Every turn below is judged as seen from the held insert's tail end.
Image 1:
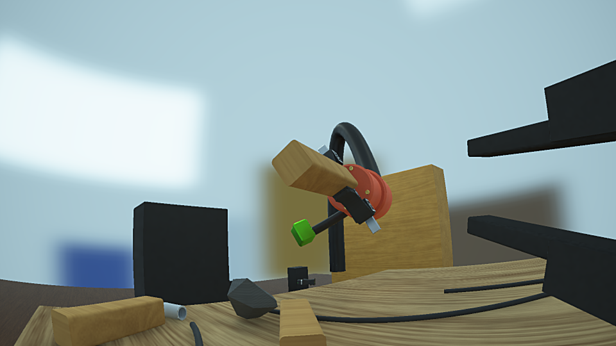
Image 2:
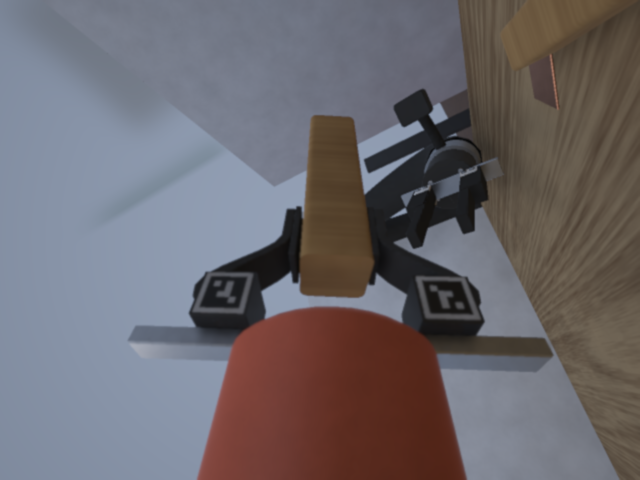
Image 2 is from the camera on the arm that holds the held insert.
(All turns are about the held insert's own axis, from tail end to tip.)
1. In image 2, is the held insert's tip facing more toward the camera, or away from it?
away

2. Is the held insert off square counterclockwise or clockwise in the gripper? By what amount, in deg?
clockwise, 5°
